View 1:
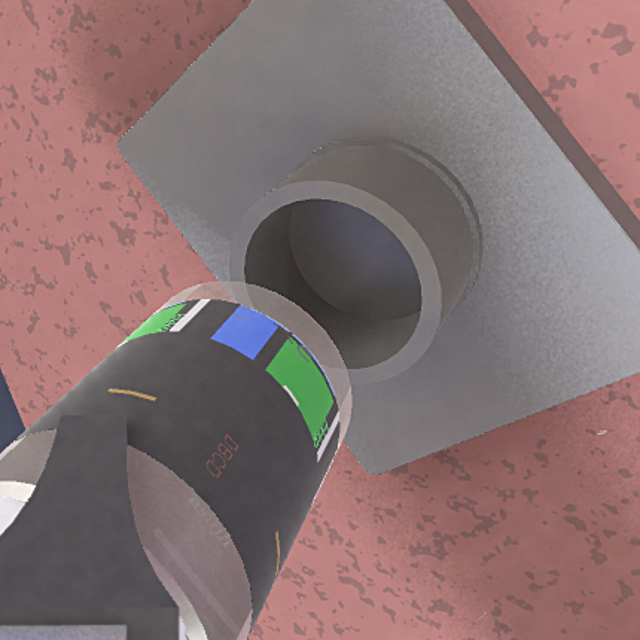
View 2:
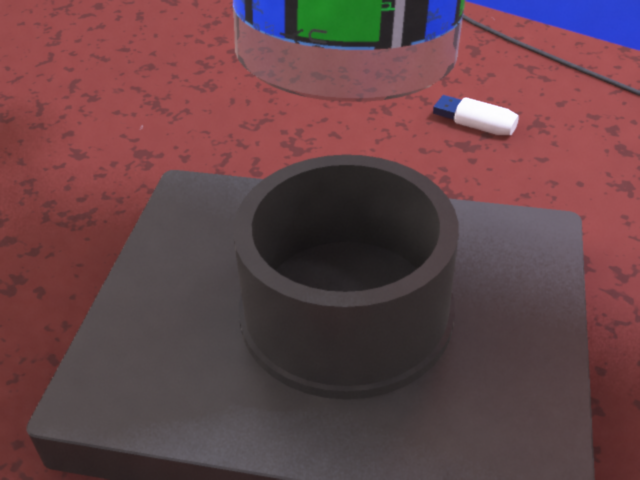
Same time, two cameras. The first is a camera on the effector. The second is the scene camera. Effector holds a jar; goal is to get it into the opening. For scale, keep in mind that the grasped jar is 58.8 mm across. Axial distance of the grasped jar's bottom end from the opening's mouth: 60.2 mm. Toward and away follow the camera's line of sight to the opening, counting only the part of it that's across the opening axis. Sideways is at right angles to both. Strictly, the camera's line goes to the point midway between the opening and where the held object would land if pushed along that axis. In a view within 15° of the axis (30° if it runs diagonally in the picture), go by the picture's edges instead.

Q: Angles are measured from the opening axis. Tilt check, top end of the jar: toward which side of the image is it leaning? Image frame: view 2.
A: Right

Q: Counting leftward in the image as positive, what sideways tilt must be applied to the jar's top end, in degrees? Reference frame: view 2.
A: 3°

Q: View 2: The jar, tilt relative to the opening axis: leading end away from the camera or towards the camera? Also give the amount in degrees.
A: towards, 7 degrees

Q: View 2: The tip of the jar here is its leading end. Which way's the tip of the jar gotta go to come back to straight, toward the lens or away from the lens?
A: Away

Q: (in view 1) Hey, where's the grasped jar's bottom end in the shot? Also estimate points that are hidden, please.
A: (243, 380)

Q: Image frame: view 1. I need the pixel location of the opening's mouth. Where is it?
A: (327, 287)

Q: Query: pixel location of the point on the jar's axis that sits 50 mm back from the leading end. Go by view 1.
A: (163, 488)

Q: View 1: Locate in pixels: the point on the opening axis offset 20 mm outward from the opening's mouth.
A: (302, 314)

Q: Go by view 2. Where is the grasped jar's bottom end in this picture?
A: (345, 55)

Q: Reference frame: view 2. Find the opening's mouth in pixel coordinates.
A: (345, 222)

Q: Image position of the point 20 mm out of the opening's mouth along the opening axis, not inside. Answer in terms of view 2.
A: (344, 173)

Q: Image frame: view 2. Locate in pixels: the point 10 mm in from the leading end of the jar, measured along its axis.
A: (347, 18)

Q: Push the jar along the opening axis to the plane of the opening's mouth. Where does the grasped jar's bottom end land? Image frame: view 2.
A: (346, 222)

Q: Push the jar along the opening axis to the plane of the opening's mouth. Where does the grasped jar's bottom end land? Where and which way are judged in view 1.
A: (329, 287)

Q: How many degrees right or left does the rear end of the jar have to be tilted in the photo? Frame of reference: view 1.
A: 3° left.

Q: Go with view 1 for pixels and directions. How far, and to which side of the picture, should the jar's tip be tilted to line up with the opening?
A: 3° to the right

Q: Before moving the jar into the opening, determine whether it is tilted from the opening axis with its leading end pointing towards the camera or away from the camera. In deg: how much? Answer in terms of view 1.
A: away, 7 degrees

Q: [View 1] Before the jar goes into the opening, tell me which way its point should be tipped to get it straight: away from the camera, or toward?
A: Toward
